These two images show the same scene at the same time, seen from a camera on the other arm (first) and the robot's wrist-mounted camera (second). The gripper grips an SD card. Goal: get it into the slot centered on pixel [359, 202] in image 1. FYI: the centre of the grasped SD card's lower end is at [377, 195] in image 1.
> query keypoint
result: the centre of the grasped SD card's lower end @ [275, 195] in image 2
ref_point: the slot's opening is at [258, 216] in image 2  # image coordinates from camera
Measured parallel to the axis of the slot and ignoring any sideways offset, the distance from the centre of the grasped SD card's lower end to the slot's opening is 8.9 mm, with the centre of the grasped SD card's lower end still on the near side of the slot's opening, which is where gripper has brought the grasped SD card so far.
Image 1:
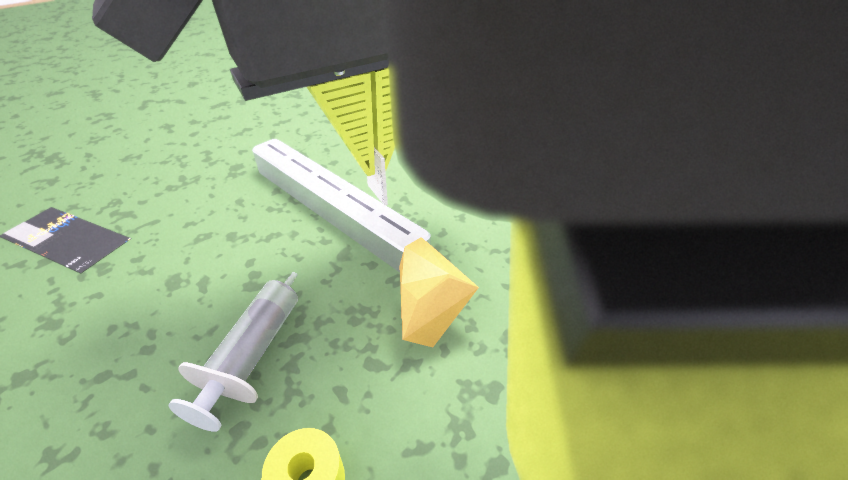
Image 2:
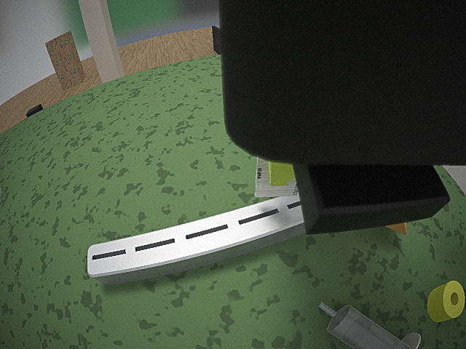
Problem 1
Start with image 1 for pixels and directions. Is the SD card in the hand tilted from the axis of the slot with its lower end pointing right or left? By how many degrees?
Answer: 0 degrees
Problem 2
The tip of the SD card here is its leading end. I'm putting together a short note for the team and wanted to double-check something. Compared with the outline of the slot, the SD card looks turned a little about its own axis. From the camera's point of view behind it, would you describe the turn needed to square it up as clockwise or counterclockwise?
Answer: Counterclockwise
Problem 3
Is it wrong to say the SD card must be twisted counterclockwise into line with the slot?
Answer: No
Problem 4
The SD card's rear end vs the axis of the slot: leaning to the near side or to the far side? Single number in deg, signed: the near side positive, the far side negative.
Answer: 0
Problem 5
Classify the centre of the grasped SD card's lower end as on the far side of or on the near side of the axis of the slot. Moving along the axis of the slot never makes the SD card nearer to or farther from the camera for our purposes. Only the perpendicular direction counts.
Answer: near side
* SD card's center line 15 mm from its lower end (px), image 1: [375, 174]
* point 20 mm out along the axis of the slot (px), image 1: [356, 175]
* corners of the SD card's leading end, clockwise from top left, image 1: [367, 185], [371, 184], [387, 205], [384, 206]
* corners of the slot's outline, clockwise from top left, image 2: [237, 220], [277, 208], [279, 212], [239, 225]
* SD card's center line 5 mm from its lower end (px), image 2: [276, 190]
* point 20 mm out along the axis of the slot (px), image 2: [261, 197]
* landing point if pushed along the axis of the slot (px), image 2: [274, 203]
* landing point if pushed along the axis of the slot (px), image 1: [378, 206]
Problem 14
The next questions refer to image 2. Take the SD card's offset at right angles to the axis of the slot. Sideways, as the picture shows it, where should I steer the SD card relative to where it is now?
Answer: Further left
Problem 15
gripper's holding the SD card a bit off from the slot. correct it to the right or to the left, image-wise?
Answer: to the left
